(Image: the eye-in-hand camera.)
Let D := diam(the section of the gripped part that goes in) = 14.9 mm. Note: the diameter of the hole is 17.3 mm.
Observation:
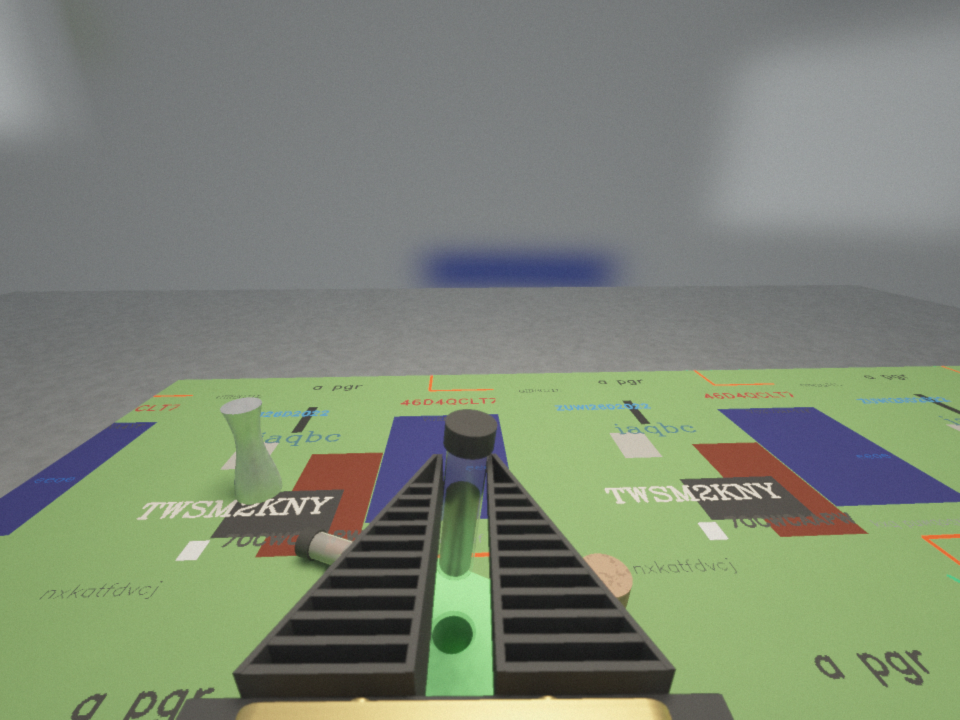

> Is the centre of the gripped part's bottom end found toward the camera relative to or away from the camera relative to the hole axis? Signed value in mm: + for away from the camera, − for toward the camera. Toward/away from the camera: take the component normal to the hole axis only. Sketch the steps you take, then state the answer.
Lower end at (454, 566), hole at (452, 631)
Gap along the axis ≈ 33.5 mm
Pushed straight in, it lands at (455, 626)
Its miss has a component of 5.4 px away from the camera
Scale that way ≈ 2.19 px/mm
Offset = 5.4 / 2.19 = 2.5 mm
Answer: 2.5
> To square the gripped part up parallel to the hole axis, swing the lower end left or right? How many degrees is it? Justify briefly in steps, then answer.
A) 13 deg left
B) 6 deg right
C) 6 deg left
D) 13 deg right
Lower end at (454, 566)
50 mm back along its center line: (466, 463)
If it were straight, that would be at (451, 460)
The difference has a component of 14.5 px right
At about 2.79 px/mm, that's 14.5 / 2.79 = 5.2 mm
Its top leans asin(5.2 / 50) = 6° that way, so its lower end points left
Answer: B
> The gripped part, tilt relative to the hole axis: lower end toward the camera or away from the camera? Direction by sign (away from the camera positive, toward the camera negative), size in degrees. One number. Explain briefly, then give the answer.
Lower end at (454, 566)
50 mm back along its center line: (466, 463)
If it were straight, that would be at (451, 460)
The difference has a component of 3.3 px toward the camera
At about 1.6 px/mm, that's 3.3 / 1.6 = 2.1 mm
Its top leans asin(2.1 / 50) = 2° that way, so its lower end points away from the camera
Answer: 2
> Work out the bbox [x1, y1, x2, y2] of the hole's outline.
[432, 613, 472, 651]
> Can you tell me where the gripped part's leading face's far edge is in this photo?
(453, 552)
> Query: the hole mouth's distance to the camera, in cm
21.6 cm
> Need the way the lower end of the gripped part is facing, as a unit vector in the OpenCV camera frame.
[-0.11, 0.92, 0.38]
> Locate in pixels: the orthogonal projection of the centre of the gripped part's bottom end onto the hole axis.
(450, 571)
